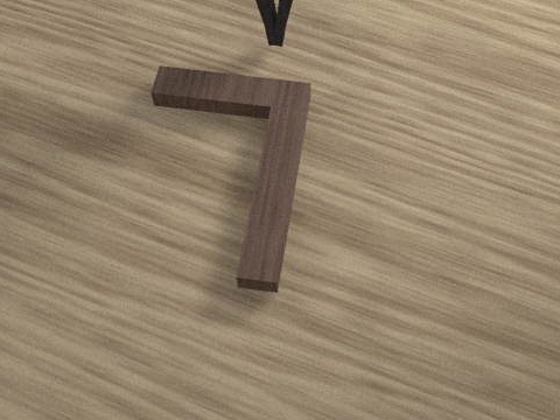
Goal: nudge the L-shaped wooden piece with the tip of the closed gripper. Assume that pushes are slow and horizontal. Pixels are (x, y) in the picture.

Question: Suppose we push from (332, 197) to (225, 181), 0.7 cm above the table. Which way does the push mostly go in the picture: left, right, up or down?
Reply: left

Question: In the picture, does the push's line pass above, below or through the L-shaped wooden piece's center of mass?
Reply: Below it

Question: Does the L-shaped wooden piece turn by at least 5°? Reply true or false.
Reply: true
